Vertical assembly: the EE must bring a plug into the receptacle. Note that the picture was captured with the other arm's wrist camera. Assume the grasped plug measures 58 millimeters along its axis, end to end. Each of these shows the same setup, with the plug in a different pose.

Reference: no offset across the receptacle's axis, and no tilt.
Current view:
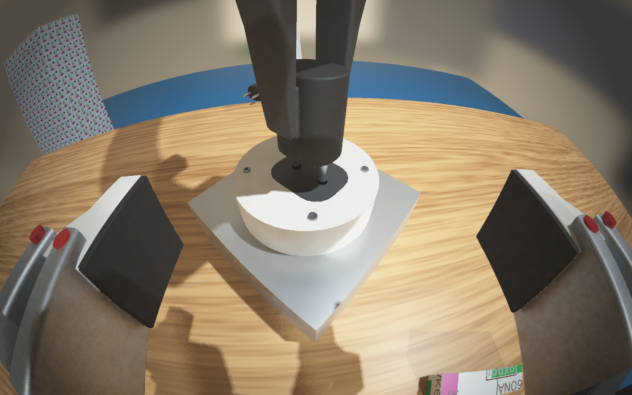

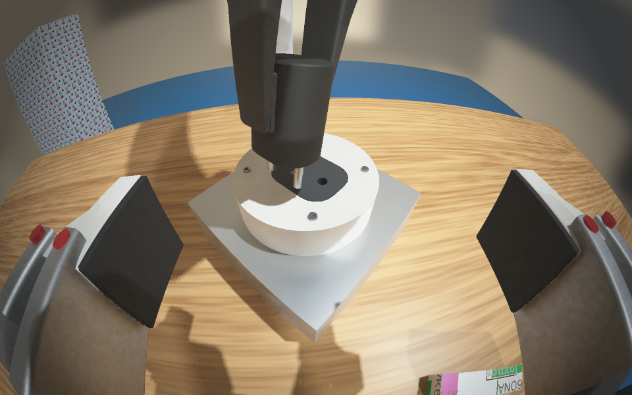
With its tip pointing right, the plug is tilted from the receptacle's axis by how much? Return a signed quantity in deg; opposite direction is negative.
-6
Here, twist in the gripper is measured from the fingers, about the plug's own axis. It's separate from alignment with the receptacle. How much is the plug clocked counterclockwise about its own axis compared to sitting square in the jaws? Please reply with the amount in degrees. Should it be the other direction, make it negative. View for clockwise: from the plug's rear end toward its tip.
0
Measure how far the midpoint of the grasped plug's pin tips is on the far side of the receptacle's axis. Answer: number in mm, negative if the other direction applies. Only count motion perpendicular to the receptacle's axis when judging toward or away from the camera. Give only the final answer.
-10.2

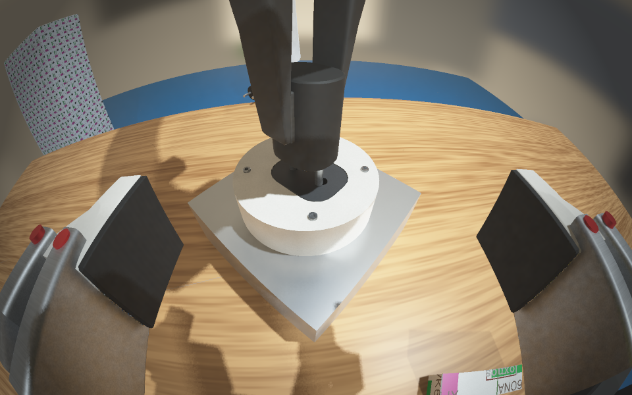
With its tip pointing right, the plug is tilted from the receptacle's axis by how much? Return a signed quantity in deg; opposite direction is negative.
0
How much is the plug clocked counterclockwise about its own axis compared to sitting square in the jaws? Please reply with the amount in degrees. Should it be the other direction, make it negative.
0
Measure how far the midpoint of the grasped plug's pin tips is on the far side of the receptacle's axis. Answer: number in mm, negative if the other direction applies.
-2.2

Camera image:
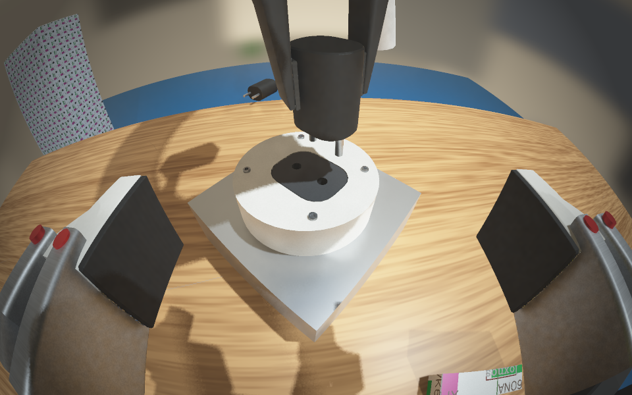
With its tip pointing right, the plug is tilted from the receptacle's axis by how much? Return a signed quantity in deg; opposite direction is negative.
3
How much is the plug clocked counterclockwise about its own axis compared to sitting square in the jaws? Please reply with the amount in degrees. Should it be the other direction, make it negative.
23
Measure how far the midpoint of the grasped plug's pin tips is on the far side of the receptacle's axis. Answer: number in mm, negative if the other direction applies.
9.9
